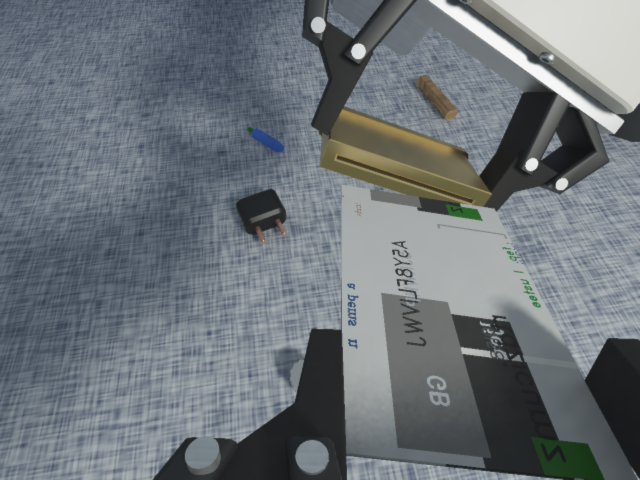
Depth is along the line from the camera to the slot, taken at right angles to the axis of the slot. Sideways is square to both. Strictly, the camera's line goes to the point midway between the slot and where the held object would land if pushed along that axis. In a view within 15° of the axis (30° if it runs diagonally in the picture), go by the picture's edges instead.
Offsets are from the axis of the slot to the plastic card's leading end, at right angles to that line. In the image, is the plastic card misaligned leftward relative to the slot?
No
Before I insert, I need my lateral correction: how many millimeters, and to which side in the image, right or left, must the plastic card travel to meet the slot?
1.8 mm, left
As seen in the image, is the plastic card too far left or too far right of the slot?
Too far right
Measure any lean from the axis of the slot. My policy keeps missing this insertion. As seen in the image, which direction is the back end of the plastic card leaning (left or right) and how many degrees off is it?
Left, 2 degrees
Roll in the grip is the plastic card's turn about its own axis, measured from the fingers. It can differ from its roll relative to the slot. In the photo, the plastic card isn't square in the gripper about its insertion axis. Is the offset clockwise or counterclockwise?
Clockwise
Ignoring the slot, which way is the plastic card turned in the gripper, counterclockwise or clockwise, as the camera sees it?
It's turned clockwise in the gripper.
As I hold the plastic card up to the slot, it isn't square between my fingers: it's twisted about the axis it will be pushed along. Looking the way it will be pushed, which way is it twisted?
Clockwise
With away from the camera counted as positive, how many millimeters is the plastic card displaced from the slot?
1.8 mm
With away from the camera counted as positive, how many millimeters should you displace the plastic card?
-1.8 mm
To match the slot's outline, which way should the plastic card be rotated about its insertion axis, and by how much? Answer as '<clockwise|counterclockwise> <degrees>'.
clockwise 9
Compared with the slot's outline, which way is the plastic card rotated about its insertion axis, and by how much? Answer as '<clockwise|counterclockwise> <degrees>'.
counterclockwise 9
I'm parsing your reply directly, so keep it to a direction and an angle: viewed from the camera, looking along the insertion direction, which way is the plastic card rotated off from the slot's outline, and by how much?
counterclockwise 9°
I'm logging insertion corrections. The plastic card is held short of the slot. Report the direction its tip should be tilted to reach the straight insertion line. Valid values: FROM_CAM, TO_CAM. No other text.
FROM_CAM
